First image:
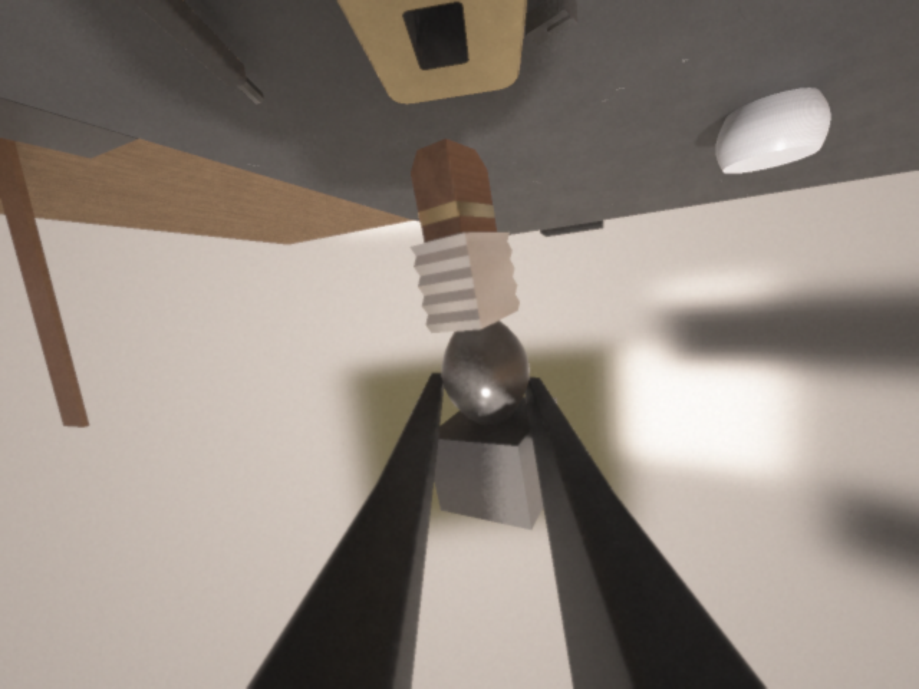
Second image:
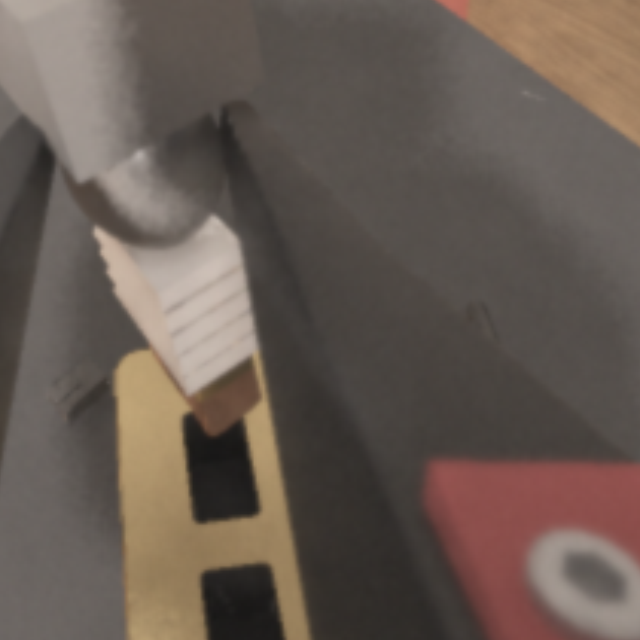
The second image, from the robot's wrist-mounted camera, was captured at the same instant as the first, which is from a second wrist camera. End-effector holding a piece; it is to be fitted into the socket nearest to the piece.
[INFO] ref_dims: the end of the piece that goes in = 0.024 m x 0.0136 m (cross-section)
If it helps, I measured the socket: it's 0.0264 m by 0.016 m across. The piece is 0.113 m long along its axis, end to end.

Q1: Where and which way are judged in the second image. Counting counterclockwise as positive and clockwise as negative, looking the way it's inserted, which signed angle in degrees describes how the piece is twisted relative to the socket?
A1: 25.7°
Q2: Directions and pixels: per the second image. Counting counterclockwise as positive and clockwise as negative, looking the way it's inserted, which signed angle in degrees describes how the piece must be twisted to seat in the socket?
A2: -25.7°
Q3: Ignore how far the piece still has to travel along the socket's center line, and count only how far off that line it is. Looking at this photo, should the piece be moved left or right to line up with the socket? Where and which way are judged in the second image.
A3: It should be moved left.
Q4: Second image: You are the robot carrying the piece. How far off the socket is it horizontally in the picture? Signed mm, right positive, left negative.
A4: +0.8 mm
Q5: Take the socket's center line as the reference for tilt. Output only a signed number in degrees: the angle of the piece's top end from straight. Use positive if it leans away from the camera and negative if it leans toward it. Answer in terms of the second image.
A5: 3.8
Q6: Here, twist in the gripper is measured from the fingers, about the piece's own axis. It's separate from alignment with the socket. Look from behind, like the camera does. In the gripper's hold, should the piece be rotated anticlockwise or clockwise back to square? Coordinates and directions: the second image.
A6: It should be rotated clockwise by 29.3 degrees.
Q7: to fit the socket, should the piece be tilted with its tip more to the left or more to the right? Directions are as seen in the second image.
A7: left
